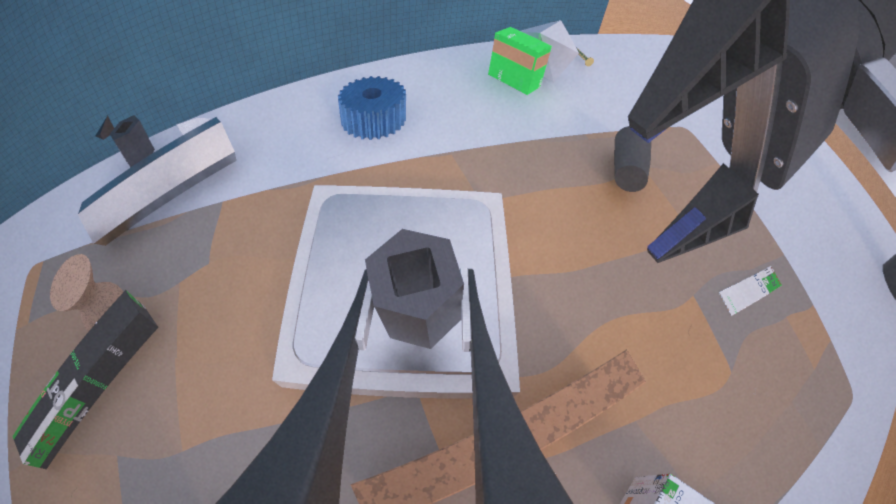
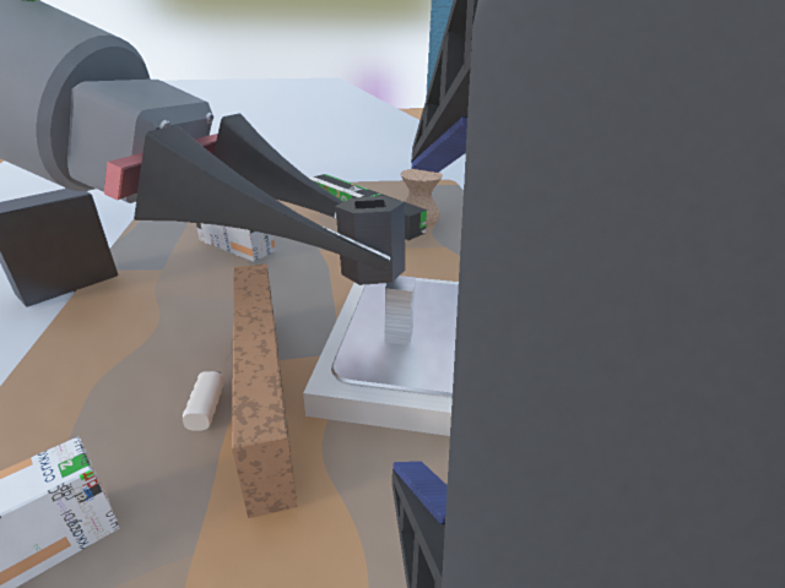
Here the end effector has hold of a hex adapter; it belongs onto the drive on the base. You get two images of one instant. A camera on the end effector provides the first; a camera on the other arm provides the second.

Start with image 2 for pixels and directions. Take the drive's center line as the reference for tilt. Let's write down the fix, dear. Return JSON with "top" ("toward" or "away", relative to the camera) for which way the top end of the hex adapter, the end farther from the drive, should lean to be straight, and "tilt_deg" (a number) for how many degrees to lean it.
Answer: {"top": "toward", "tilt_deg": 5}
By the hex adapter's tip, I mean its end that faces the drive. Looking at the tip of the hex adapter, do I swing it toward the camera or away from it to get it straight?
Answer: Away
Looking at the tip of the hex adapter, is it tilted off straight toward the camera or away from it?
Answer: Toward
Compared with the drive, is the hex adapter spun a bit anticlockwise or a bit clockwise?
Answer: anticlockwise
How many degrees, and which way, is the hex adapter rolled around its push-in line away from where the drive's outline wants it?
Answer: 15° counterclockwise.
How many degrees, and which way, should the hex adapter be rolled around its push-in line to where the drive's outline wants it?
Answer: 15° clockwise.
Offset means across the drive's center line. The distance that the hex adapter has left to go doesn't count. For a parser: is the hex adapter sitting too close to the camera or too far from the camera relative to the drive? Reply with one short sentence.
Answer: It is too far from the camera.
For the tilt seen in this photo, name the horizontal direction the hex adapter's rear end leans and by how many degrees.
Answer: Left, 3°
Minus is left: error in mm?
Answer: -12.6 mm
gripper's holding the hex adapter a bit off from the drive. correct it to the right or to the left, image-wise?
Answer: to the right
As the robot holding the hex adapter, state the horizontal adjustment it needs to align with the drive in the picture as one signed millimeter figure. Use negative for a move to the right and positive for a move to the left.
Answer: -12.6 mm
